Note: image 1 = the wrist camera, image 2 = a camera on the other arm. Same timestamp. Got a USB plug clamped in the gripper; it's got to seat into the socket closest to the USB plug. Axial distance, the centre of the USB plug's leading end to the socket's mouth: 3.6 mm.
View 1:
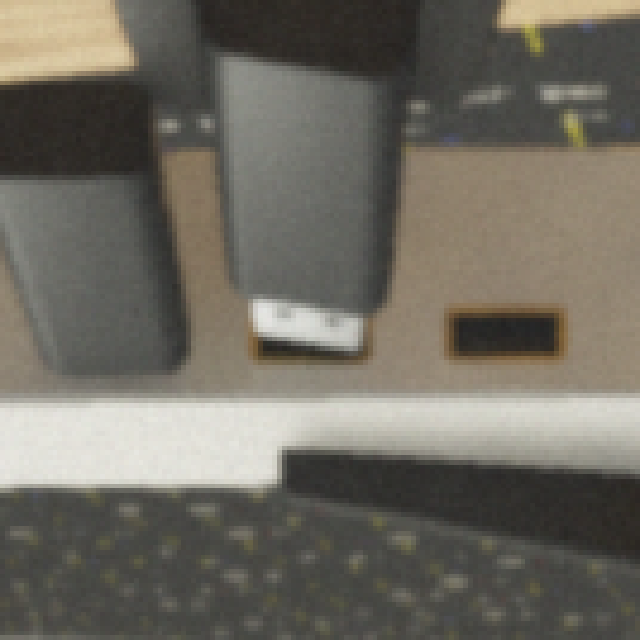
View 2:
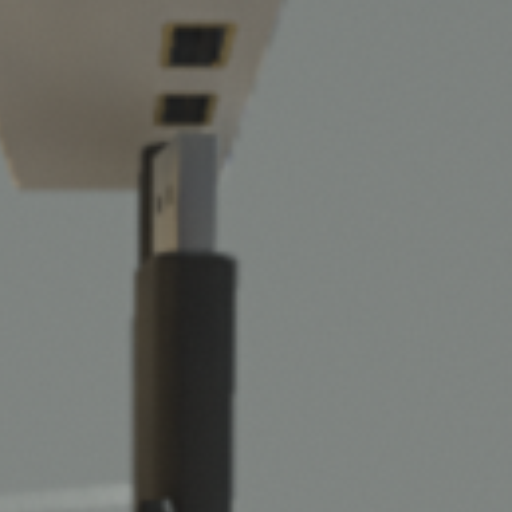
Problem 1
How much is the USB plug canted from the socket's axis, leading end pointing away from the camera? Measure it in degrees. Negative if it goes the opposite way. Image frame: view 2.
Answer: 0
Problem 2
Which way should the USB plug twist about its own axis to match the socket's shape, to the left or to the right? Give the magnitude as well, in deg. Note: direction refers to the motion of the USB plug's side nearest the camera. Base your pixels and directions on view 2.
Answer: Left, 10 degrees
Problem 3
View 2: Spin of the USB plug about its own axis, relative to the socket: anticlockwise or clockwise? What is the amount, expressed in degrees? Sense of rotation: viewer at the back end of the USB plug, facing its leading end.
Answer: Clockwise, 10 degrees
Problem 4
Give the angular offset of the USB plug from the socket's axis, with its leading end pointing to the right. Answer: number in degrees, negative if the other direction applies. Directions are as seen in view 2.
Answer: 0
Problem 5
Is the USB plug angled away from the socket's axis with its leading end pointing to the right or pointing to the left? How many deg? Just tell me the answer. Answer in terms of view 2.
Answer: 0 degrees
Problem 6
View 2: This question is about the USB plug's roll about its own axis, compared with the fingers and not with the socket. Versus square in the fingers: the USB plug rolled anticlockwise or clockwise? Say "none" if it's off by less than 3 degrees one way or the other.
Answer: Clockwise
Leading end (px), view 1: (311, 321)
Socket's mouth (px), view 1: (310, 336)
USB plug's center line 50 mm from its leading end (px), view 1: (309, 40)
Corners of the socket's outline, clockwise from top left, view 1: (256, 315), (364, 314), (364, 356), (256, 357)
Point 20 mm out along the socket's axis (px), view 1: (309, 247)
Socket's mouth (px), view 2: (184, 110)
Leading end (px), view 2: (184, 145)
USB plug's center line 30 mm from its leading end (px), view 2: (181, 429)
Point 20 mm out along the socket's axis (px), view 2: (183, 304)
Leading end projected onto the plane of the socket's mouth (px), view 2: (185, 109)
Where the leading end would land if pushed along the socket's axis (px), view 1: (311, 336)
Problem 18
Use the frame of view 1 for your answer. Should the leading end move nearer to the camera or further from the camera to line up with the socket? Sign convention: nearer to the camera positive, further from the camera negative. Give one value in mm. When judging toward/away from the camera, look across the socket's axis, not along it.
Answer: 0.0
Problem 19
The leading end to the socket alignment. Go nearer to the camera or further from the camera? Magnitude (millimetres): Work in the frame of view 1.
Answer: 0.0 mm
